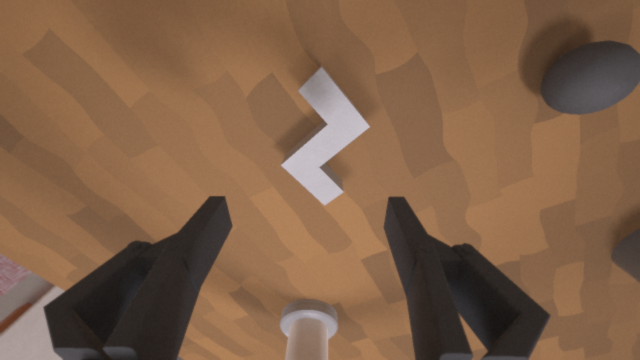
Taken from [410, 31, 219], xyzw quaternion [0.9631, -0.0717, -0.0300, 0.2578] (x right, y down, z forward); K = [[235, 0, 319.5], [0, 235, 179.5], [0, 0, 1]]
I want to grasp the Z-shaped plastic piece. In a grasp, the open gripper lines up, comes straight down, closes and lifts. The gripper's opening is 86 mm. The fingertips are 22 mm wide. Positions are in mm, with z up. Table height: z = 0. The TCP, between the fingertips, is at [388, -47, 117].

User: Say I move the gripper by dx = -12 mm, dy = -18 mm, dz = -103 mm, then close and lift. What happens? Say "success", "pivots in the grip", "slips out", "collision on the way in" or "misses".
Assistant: success

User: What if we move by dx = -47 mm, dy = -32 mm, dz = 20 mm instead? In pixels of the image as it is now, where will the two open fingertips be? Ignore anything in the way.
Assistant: [156, 288] and [309, 290]

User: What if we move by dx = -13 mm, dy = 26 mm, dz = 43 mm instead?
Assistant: [123, 234] and [373, 236]

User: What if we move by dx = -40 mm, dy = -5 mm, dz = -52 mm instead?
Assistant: [205, 180] and [317, 181]

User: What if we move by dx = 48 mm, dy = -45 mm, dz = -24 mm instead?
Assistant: [326, 234] and [448, 235]

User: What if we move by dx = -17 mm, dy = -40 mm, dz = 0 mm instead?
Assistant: [225, 263] and [359, 265]

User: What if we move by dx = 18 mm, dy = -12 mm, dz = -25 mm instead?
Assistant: [275, 199] and [406, 199]

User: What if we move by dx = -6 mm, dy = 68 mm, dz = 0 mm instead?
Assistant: [158, 84] and [367, 83]

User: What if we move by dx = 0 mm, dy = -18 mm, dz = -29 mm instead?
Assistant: [252, 207] and [376, 208]
